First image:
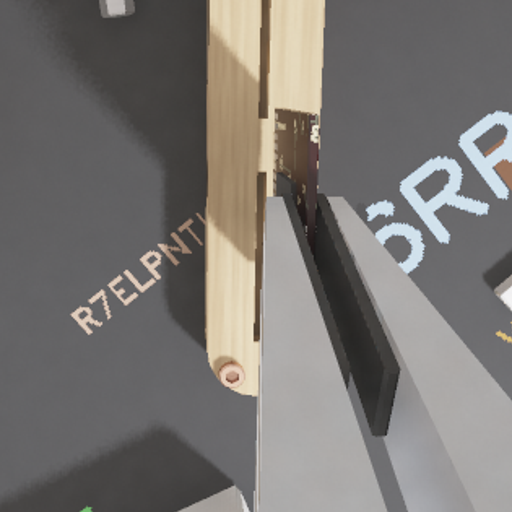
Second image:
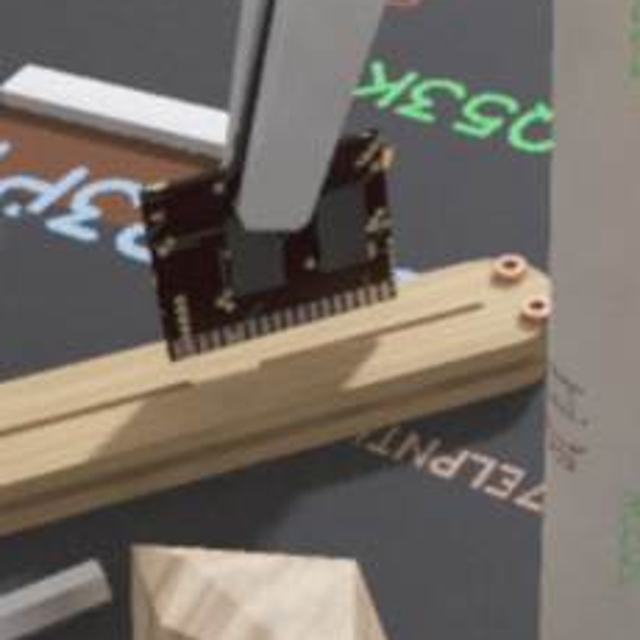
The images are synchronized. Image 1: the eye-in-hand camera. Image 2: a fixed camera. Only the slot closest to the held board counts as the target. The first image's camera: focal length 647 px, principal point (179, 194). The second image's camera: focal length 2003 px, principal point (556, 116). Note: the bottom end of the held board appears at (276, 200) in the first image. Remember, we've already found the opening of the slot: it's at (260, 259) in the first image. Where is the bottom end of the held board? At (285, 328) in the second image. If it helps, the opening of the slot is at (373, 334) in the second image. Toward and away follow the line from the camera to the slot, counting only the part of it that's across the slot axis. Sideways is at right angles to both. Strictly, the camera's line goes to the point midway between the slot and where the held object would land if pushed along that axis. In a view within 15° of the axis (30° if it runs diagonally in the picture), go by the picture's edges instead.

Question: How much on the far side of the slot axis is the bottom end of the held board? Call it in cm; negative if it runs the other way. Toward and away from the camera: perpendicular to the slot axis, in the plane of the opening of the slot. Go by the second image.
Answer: -0.09

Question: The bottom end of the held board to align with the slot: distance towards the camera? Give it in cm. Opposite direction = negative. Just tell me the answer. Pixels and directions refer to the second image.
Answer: -0.09

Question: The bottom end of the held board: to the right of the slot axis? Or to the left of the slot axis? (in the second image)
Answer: left

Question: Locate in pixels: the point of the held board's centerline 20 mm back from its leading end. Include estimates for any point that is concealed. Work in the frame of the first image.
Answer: (295, 220)

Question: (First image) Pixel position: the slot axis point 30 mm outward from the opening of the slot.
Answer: (282, 310)

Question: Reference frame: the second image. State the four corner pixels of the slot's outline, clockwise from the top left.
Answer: (257, 361), (480, 301), (485, 308), (260, 368)

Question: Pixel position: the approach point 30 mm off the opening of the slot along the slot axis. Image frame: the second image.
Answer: (362, 181)

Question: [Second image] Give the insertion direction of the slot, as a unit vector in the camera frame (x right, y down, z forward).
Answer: [0.01, 0.84, 0.54]

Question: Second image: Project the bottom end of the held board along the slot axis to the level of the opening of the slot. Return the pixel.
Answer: (286, 346)

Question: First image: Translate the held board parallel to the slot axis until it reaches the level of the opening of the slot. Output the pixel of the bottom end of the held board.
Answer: (273, 196)
